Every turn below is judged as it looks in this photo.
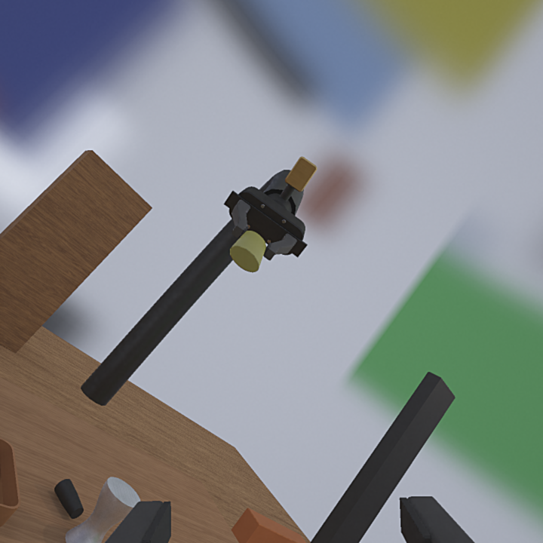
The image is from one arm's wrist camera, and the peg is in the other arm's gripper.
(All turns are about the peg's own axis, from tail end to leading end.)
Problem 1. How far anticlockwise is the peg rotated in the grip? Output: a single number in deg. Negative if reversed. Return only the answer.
-6
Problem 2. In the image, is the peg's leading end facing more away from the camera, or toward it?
Toward
